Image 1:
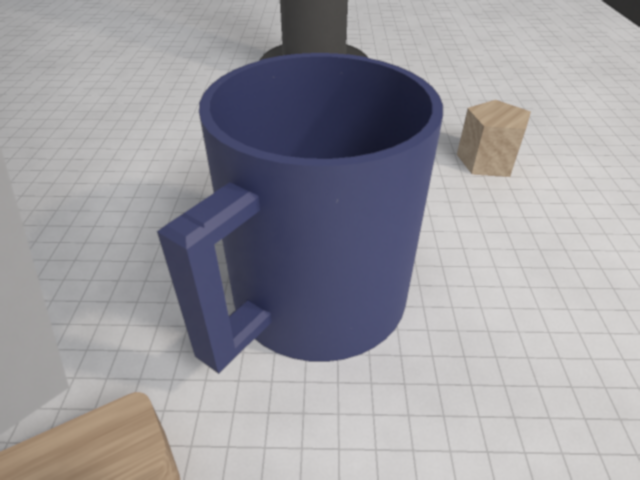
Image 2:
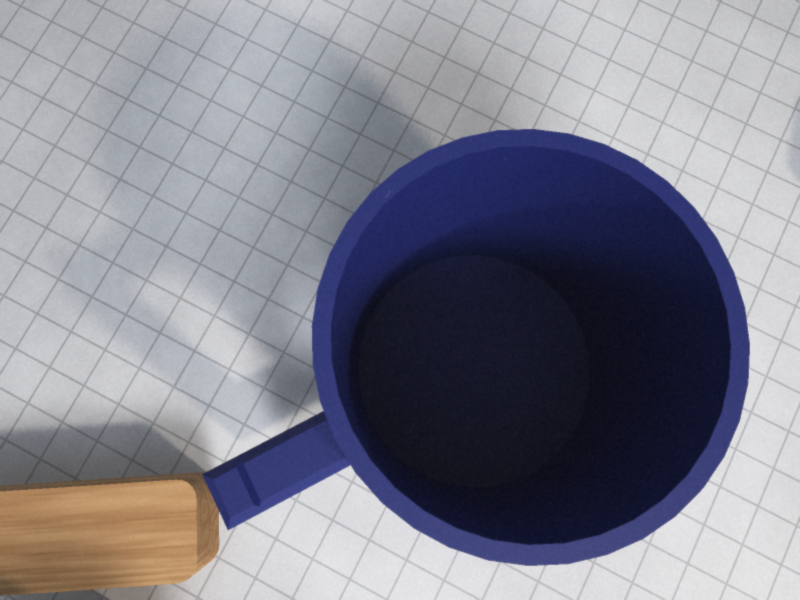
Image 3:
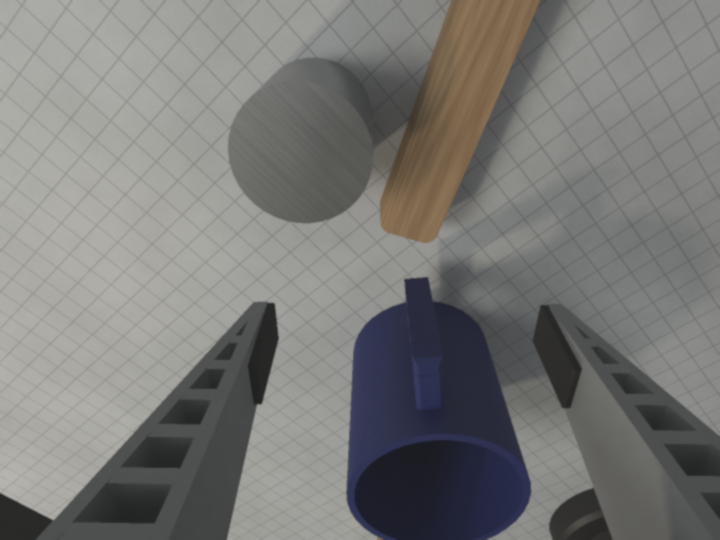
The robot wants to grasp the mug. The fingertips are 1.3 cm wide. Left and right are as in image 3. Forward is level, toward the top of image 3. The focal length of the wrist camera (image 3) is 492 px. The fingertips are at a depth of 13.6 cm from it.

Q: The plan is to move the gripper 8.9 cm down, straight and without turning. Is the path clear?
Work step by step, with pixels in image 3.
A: Path of the gripper's tip: (405, 321) to (393, 197)
Height above the table: 11.9 cm to 3.0 cm
After 6.4 cm, a finger hits the steel cylinder at (299, 222).
Answer: No.
